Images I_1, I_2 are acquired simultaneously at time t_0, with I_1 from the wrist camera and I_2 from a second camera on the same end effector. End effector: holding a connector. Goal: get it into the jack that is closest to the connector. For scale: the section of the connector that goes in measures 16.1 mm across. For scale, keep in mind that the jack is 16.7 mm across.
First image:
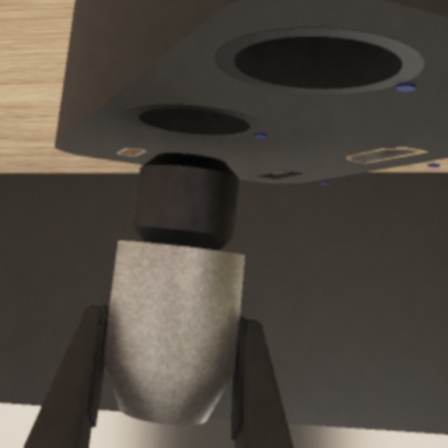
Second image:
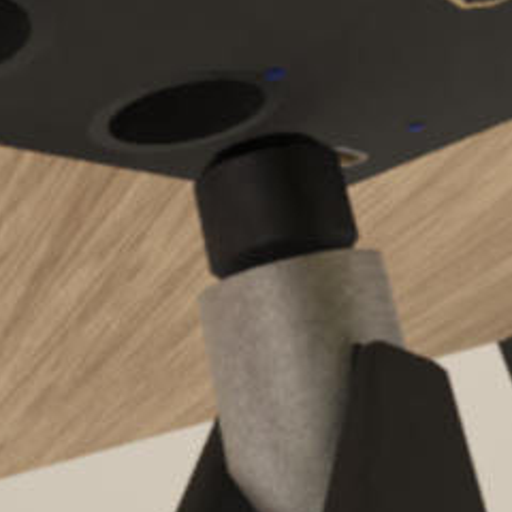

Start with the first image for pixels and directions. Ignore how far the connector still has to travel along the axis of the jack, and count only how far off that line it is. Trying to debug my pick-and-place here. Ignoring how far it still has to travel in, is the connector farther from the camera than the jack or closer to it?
Farther
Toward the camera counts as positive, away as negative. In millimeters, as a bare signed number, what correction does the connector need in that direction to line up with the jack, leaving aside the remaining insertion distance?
8.4
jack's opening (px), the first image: (194, 122)
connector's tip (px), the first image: (191, 159)
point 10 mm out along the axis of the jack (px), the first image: (188, 189)
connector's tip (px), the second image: (261, 151)
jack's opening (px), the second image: (188, 113)
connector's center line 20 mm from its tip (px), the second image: (303, 335)
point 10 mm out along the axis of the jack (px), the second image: (207, 204)
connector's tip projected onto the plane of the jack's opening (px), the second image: (253, 115)
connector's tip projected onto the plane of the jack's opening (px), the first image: (193, 133)
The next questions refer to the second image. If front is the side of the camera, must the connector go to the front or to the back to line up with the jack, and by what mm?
To the front, 5.0 mm.
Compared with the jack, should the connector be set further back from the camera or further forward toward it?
Further forward
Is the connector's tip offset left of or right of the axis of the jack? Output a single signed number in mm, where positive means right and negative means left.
6.7
